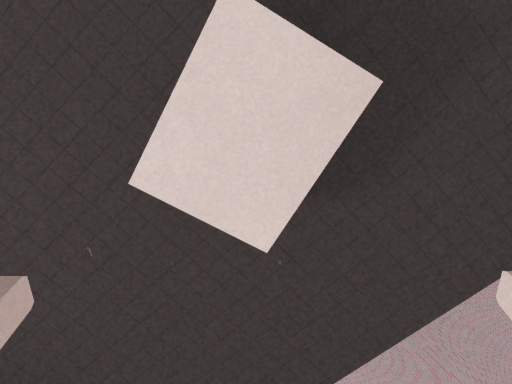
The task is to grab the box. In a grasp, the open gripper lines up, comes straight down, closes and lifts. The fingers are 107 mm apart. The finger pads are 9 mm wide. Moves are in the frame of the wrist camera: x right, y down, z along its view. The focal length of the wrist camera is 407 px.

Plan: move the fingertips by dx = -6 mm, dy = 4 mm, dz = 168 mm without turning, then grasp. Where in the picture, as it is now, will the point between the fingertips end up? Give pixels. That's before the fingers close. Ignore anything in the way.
[249, 232]

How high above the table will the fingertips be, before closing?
32 mm

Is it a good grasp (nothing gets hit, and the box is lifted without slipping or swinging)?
No

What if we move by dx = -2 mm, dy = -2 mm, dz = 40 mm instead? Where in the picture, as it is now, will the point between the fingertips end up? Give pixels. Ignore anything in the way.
[254, 253]

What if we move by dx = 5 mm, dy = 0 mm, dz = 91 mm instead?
[271, 239]

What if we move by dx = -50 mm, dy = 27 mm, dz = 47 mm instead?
[115, 333]

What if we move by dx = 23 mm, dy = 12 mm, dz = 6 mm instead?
[355, 328]
